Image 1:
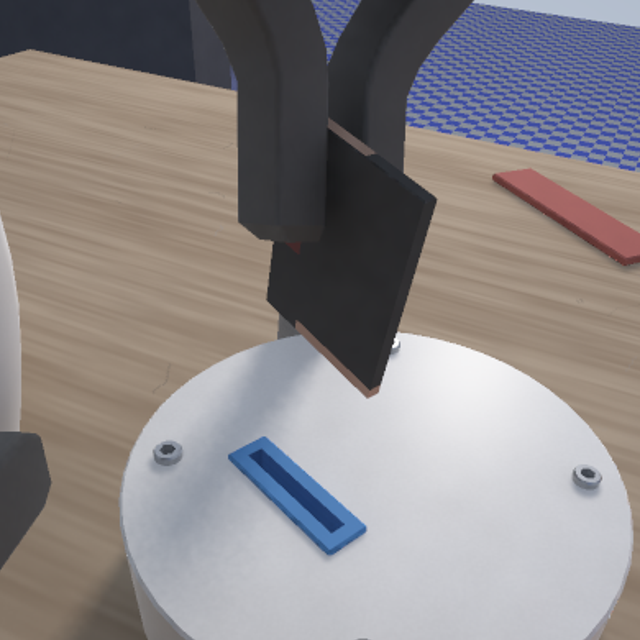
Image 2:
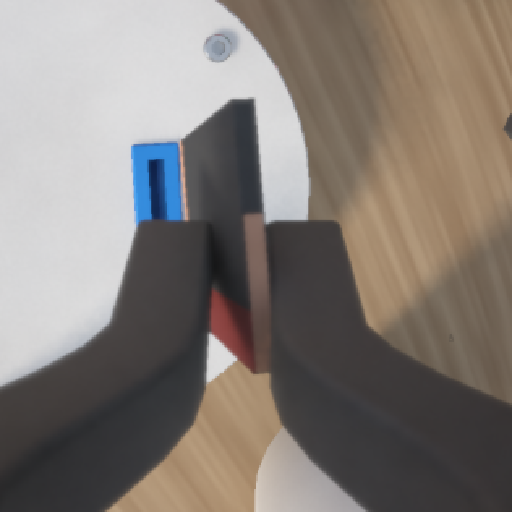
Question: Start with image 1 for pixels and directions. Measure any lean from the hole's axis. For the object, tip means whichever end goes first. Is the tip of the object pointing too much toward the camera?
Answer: No

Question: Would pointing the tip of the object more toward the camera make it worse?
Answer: No

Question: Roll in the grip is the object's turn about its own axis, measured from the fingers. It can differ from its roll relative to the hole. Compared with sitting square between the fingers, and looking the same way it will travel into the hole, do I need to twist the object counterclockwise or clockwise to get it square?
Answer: clockwise

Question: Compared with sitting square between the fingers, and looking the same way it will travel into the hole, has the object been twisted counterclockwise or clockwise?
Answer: counterclockwise

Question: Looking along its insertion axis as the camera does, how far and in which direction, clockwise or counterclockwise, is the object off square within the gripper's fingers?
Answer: It's 5° counterclockwise off square in the fingers.

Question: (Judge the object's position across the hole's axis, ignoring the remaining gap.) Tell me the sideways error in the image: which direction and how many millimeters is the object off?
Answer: Right, 3.8 mm

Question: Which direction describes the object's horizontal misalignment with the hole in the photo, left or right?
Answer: Right

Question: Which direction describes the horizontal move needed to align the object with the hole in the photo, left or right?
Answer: Left

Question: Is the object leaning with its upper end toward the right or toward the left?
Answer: Its upper end is leaning toward the right.

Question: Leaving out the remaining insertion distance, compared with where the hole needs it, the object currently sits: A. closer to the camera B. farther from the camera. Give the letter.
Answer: A

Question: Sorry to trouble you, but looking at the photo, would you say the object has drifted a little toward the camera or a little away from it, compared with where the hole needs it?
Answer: toward

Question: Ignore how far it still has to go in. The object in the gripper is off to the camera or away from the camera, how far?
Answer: To the camera, 5.3 mm.
